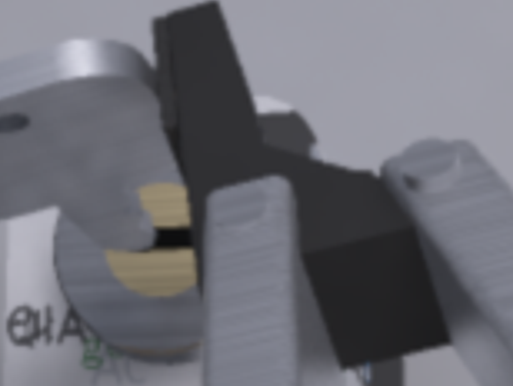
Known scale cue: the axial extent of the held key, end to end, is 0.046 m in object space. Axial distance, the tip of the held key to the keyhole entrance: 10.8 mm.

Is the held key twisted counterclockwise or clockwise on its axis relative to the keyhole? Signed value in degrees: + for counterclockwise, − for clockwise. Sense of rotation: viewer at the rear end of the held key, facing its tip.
11
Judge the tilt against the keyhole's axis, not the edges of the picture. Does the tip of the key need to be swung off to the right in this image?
No.
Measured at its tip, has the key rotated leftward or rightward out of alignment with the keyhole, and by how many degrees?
Rightward, 5°
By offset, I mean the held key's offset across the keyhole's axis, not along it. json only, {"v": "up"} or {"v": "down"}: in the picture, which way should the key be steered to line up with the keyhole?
{"v": "up"}
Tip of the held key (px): (140,237)
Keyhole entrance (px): (160,239)
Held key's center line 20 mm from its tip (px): (79,177)
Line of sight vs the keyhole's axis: 22°
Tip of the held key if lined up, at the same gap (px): (139,209)
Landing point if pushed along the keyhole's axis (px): (161,266)
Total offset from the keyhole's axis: 3.2 mm
